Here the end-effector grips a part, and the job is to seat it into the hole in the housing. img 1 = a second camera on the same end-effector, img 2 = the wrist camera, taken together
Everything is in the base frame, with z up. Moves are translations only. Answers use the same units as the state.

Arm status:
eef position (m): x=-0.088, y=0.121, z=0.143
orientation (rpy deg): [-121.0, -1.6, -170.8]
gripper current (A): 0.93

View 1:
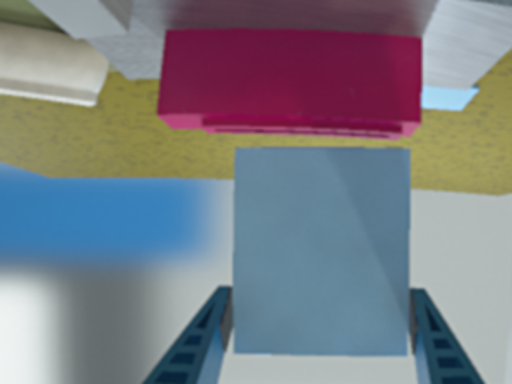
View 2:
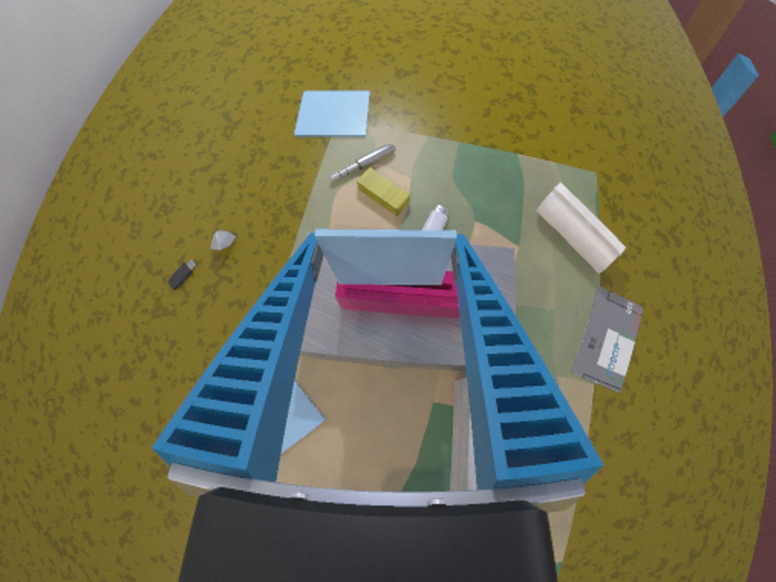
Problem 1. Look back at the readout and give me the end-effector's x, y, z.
x=-0.088, y=0.121, z=0.143
